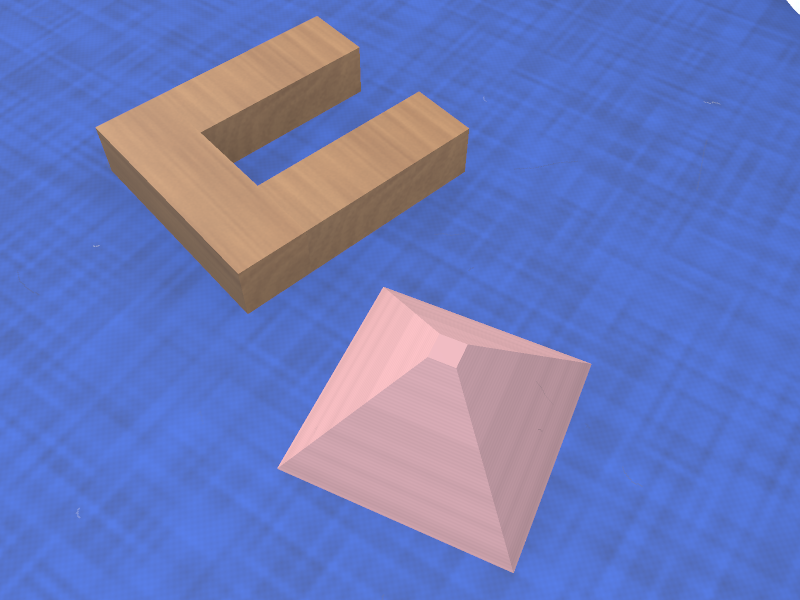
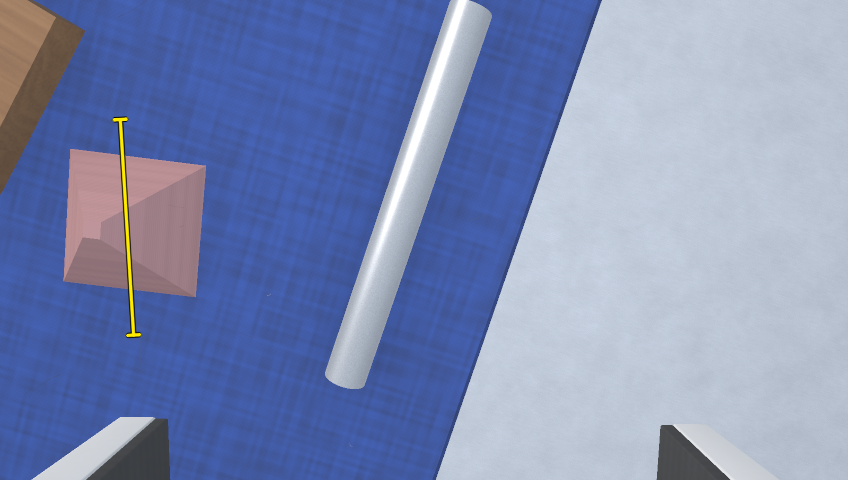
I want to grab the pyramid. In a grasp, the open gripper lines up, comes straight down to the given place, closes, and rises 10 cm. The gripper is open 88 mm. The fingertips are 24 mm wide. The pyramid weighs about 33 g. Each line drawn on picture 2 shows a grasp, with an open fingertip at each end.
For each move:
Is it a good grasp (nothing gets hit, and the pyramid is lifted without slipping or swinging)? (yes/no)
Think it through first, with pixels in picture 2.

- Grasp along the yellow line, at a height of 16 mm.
Open fingertips: (133, 335) and (120, 119)
Way in: clear.
The fingers overlap it by 12 mm from their tips.
They meet a corner or a slope.
That's too steep for friction to hold.
Answer: no
